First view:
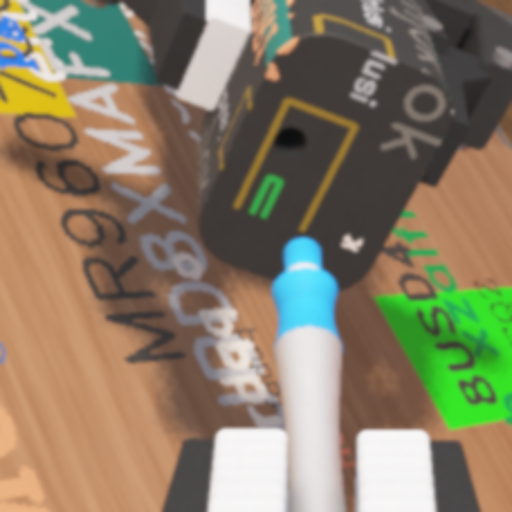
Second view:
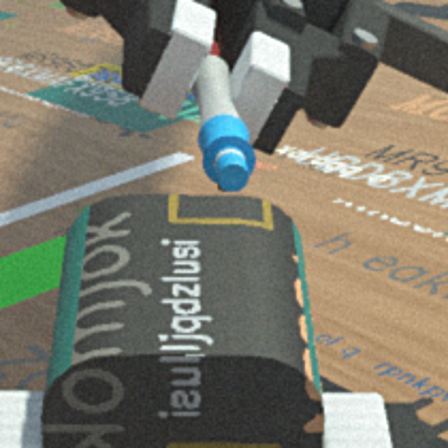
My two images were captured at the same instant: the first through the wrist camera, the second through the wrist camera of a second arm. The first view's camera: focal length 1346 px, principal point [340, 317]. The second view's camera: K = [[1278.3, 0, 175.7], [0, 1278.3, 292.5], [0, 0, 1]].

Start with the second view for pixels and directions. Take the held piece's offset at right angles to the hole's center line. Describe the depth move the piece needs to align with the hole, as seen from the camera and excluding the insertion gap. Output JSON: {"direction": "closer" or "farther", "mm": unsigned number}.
{"direction": "farther", "mm": 1}
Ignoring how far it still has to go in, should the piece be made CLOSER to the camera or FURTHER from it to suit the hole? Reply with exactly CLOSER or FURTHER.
FURTHER
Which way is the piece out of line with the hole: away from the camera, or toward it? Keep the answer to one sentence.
It is out of line toward the camera.
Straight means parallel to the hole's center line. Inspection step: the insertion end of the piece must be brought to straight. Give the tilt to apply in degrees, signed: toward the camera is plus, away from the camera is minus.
-9°
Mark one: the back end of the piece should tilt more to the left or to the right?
right
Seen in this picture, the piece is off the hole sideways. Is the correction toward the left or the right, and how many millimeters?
Toward the left, 1 mm
